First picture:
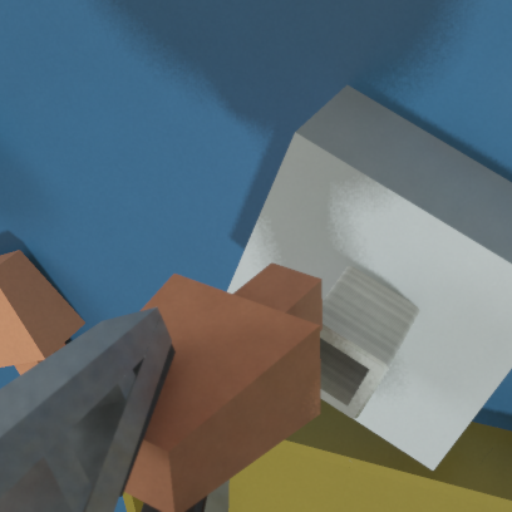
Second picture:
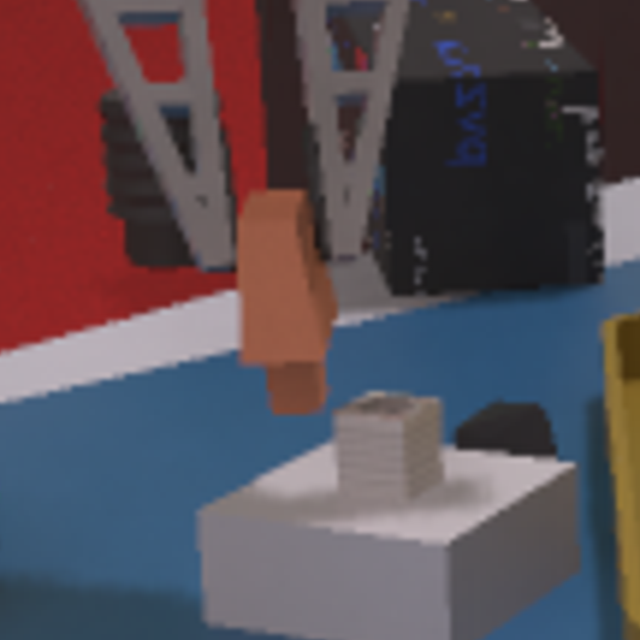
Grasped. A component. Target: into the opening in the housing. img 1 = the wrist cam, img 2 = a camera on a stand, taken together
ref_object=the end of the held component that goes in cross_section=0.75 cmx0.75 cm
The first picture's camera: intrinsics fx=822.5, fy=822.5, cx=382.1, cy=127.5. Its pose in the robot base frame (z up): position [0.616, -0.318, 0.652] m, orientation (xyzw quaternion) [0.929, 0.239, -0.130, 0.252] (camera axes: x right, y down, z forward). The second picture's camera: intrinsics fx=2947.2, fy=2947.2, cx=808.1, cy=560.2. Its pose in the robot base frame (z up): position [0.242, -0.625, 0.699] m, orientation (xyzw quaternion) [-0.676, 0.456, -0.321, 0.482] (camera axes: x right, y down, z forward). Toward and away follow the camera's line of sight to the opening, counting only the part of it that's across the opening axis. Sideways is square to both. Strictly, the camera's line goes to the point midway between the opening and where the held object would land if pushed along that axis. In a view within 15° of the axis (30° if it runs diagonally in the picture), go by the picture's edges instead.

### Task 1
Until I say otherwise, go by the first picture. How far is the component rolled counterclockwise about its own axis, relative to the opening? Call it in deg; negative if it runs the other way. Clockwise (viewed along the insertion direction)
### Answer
24
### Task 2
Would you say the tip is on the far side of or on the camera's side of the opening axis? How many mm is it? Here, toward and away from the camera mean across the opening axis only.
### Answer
camera's side, 9 mm
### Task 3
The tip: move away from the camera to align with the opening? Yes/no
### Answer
yes
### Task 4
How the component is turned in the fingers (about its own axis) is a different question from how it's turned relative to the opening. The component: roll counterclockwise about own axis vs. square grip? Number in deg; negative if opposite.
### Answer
-16
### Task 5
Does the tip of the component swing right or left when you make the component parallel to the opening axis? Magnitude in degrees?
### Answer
left, 8°
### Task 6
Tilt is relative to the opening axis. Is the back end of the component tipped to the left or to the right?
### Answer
left
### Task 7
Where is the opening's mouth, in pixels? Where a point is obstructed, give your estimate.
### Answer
[332, 371]
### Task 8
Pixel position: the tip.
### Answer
[298, 295]
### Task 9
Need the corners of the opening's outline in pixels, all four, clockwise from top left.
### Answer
[316, 335], [370, 369], [347, 406], [296, 373]
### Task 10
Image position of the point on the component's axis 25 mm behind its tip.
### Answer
[162, 417]
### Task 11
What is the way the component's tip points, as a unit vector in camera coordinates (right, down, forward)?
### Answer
[0.47, -0.33, 0.82]
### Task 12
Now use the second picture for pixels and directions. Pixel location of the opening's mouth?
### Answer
[386, 404]
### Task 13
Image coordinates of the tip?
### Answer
[300, 404]
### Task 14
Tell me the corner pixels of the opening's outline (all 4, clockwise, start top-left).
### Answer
[349, 408], [376, 394], [424, 400], [397, 414]
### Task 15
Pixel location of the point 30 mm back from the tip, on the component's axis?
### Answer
[272, 214]
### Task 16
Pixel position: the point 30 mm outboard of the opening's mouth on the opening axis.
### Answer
[376, 209]
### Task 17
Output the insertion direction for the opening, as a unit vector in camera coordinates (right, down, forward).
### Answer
[0.01, 0.94, 0.33]
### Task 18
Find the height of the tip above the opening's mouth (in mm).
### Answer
1 mm
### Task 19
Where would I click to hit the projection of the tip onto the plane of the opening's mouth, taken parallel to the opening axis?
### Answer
[301, 412]
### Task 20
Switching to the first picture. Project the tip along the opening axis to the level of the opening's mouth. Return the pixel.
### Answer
[302, 289]
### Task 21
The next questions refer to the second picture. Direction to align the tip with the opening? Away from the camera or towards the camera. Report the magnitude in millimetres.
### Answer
away, 2 mm
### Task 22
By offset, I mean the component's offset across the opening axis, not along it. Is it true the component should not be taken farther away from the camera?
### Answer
No
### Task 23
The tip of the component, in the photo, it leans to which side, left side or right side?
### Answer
right
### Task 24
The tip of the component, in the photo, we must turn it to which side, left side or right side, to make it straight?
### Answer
left
